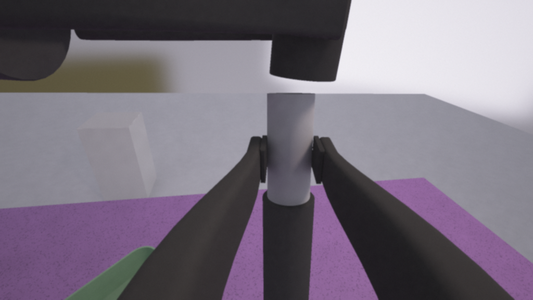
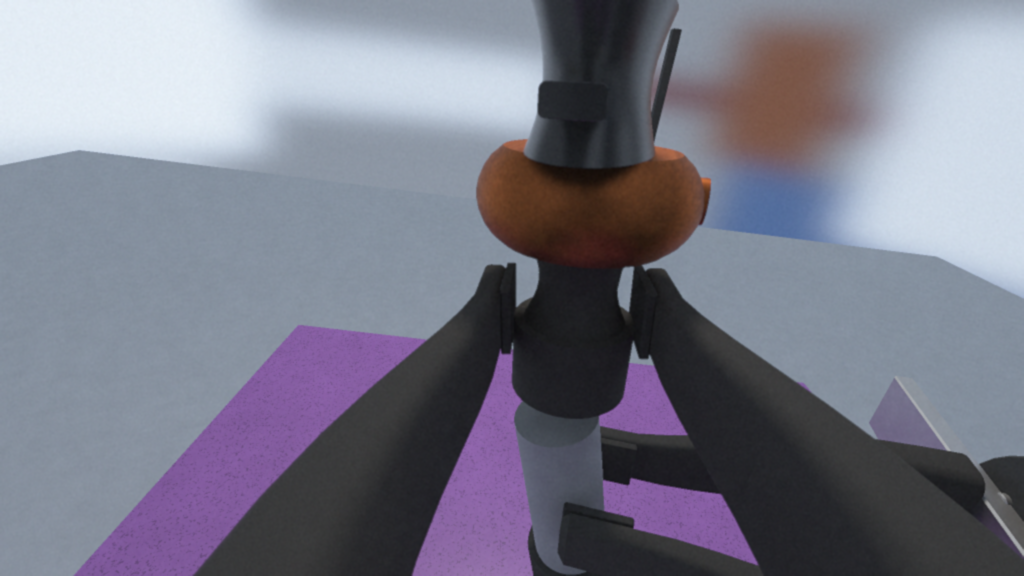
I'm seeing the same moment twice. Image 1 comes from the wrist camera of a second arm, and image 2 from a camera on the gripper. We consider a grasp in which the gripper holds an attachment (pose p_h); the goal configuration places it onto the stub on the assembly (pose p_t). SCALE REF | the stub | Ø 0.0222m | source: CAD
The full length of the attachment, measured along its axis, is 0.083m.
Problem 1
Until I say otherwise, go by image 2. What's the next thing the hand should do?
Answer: Tilt the attachment's back end 9.5° left and 3.2° toward the camera, pivoting on its leading end. Shift the attachment 3.8 mm left and 3.8 mm toward the camera. Then push it straight on.

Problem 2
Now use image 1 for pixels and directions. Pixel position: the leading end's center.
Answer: (302, 76)

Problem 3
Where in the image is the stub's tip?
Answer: (290, 93)

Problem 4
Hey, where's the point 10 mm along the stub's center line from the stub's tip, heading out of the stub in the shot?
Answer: (291, 70)

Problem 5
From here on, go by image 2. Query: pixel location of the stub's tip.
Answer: (556, 414)

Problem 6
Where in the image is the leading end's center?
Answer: (567, 382)

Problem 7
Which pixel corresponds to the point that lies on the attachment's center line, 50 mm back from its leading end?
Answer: (587, 189)

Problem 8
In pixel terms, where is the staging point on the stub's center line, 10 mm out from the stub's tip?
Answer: (552, 384)

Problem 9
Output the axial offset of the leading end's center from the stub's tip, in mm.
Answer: 7.2 mm

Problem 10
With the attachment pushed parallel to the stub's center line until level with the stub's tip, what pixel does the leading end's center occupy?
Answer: (569, 403)

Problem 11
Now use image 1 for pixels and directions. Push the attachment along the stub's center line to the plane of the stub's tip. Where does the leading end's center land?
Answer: (301, 93)

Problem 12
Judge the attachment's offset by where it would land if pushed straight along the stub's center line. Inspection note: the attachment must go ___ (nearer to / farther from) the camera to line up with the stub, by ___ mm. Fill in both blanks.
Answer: Farther from, 2.4 mm
